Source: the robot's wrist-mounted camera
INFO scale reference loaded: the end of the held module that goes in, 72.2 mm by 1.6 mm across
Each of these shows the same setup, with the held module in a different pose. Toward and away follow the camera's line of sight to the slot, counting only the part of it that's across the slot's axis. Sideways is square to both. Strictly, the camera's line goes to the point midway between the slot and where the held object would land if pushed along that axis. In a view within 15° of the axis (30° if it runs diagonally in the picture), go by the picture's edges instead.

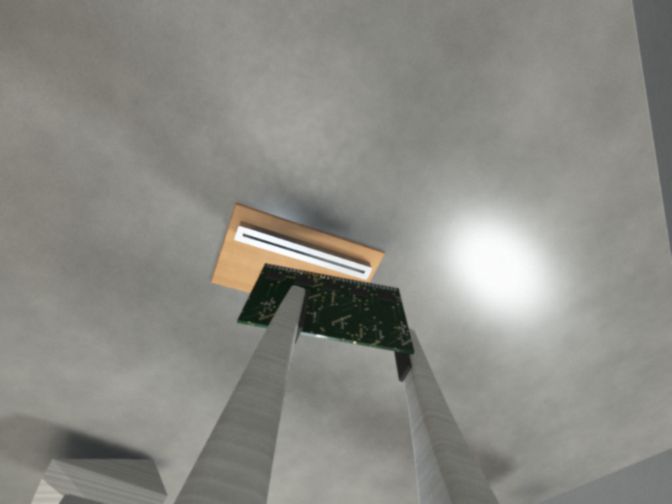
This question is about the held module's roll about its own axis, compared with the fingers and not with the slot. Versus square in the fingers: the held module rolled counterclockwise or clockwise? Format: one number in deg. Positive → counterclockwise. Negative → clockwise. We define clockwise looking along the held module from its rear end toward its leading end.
12

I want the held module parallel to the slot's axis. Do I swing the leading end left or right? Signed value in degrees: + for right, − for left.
-7

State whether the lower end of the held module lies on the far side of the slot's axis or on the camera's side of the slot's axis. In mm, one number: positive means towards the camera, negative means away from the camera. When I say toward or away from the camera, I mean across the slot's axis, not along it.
-6.0

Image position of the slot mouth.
(306, 254)

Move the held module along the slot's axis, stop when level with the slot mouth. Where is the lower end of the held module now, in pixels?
(329, 261)

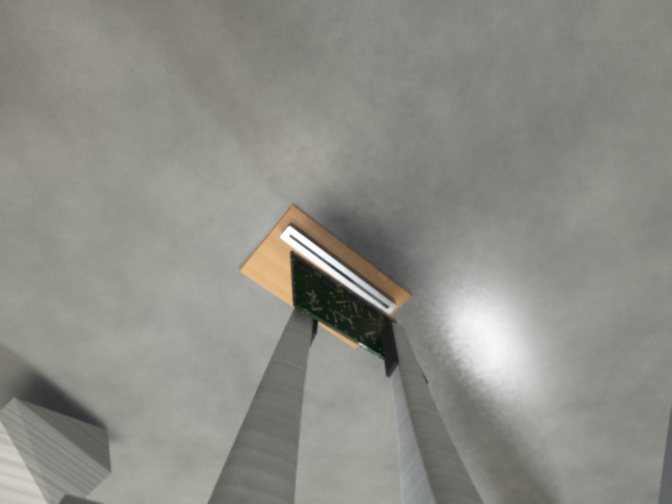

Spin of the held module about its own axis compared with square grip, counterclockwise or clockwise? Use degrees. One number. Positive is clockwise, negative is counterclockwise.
16

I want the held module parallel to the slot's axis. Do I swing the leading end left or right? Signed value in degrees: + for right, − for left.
9

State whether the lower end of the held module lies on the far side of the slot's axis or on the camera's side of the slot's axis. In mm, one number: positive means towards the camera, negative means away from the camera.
-1.4

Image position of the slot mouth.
(341, 273)

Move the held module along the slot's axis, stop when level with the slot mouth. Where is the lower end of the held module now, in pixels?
(345, 275)

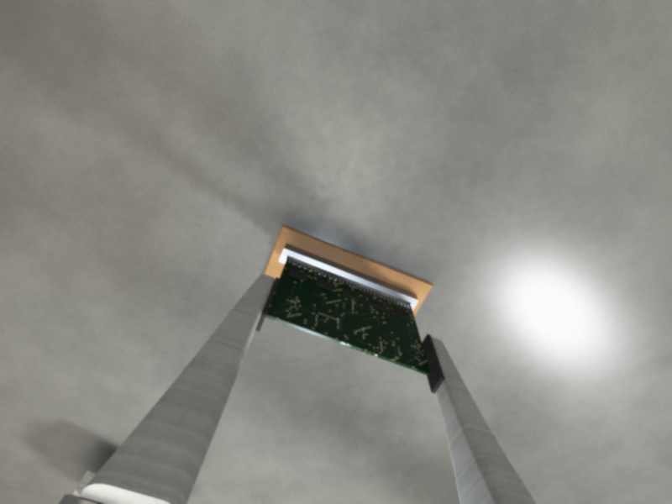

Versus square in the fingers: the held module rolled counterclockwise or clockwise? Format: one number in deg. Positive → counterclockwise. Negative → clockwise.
0

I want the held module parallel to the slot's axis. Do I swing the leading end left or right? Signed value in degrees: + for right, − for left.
0

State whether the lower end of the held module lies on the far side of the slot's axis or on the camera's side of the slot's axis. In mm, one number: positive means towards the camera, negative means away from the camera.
0.0

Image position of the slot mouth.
(350, 281)

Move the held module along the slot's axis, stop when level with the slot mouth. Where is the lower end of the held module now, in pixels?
(350, 281)

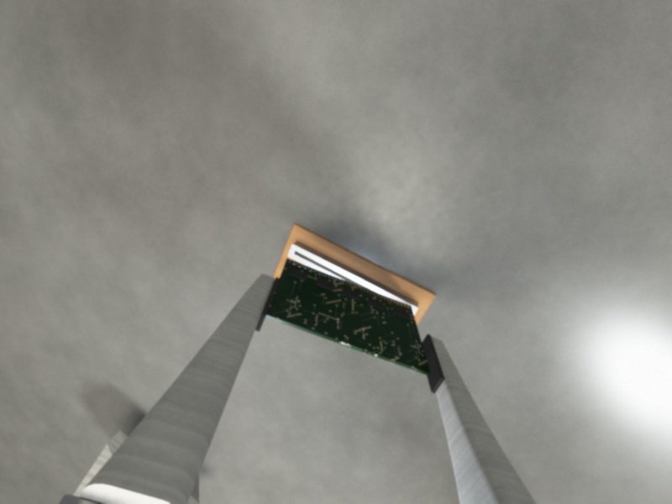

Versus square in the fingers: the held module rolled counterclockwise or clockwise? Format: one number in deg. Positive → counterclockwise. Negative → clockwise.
0

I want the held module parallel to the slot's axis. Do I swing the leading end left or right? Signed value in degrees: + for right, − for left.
13

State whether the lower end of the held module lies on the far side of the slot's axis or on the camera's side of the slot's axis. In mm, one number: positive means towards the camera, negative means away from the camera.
3.5

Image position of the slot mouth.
(351, 281)

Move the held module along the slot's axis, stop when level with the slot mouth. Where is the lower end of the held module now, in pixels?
(353, 276)

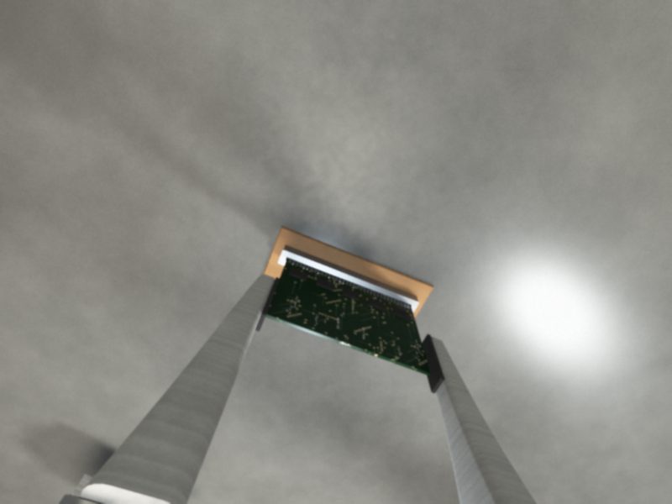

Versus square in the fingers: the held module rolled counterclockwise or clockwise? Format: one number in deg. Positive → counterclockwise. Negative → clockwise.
0

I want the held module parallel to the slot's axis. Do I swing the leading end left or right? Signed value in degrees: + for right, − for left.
0

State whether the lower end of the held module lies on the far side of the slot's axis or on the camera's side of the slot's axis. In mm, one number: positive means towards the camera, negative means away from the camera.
-0.2

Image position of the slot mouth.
(349, 283)

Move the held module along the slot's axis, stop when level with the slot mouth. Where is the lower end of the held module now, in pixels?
(350, 283)

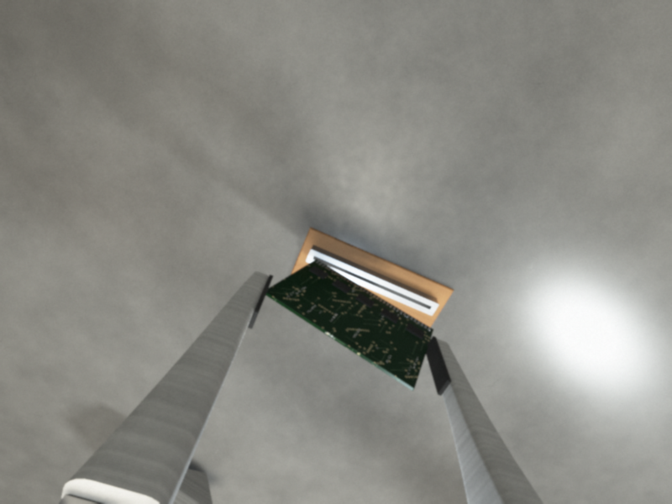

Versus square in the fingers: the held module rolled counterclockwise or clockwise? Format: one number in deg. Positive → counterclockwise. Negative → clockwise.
0

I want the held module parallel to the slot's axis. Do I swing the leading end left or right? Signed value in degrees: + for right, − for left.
-16

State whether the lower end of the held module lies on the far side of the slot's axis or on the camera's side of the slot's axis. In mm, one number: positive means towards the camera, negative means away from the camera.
0.0

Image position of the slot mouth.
(372, 283)

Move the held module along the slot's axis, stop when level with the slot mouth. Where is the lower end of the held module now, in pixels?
(372, 283)

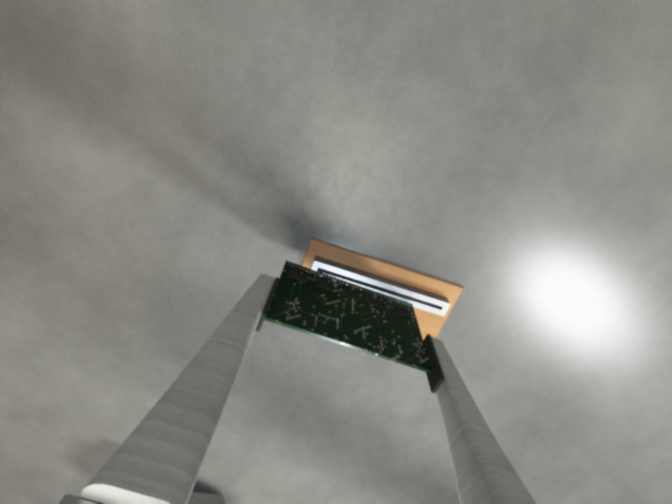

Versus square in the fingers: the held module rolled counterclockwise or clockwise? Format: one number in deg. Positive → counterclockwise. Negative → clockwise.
2

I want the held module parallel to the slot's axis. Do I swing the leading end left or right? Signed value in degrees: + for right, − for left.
0

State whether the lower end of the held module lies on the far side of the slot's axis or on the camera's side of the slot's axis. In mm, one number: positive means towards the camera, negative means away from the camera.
6.2

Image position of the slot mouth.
(381, 289)

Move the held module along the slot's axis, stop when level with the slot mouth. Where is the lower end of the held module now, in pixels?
(350, 281)

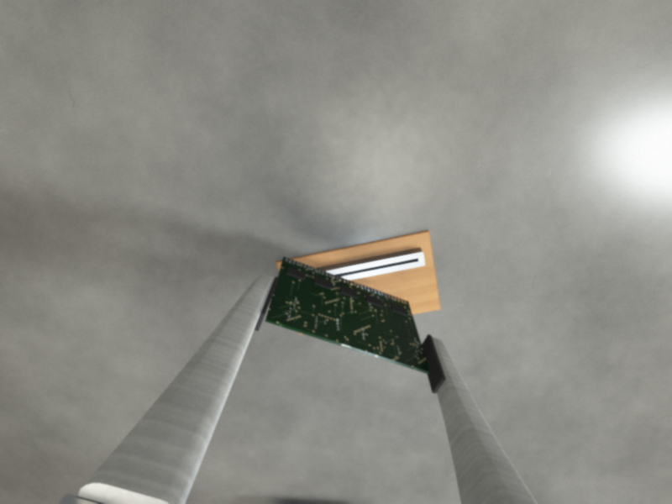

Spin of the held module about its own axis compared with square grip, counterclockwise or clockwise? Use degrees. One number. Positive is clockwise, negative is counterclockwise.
0

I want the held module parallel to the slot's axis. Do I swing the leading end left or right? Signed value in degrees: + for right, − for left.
2

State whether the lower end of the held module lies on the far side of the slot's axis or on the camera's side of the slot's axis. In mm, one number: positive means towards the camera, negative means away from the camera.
2.2

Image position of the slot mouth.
(354, 272)

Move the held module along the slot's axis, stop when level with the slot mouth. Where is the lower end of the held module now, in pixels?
(347, 268)
